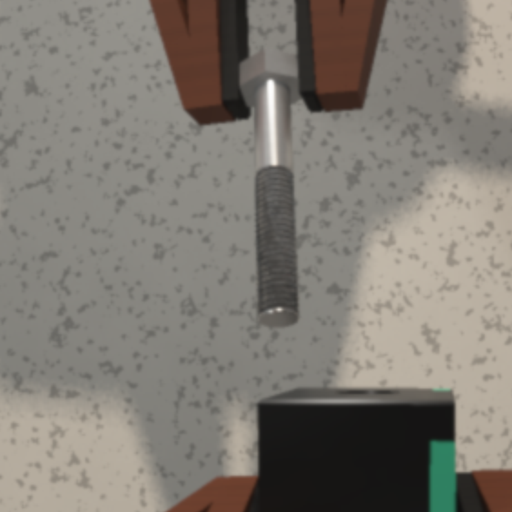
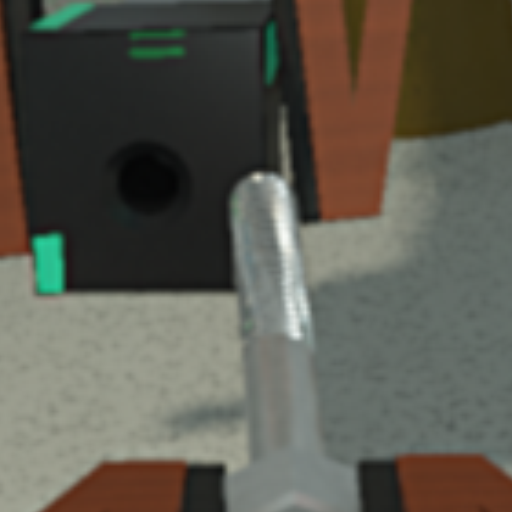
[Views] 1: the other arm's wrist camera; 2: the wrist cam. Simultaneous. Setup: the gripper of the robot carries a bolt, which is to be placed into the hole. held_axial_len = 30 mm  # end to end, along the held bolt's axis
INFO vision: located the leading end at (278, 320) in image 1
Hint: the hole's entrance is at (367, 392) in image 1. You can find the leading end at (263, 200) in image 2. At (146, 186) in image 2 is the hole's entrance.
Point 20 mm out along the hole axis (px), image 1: (365, 173)
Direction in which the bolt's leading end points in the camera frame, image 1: [0.05, 0.95, -0.31]
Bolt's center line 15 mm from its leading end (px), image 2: (277, 351)
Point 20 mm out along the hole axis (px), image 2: (100, 260)
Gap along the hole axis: 6.6 mm
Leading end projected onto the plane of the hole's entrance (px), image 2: (269, 179)
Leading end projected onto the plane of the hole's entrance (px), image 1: (279, 392)
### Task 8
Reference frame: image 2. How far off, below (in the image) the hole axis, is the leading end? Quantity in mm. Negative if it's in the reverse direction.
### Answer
-0.7
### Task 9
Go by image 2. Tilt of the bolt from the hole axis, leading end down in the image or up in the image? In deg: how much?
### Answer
Up, 21°
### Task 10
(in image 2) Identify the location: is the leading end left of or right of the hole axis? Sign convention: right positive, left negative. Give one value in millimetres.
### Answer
8.0
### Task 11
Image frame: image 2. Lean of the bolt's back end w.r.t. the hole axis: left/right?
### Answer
Right
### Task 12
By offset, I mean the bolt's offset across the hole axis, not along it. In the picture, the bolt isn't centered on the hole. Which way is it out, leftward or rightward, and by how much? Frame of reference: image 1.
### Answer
Leftward, 8.0 mm
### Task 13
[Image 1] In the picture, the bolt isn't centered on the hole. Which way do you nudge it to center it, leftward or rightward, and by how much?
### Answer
Rightward, 8.0 mm
